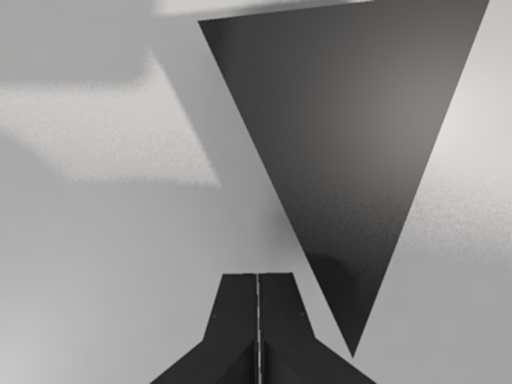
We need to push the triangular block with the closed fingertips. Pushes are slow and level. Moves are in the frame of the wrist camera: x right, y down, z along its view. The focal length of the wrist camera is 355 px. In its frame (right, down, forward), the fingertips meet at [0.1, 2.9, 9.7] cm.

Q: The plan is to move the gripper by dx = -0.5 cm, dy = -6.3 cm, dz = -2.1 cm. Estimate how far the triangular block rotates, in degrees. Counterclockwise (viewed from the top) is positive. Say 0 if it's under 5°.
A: -11
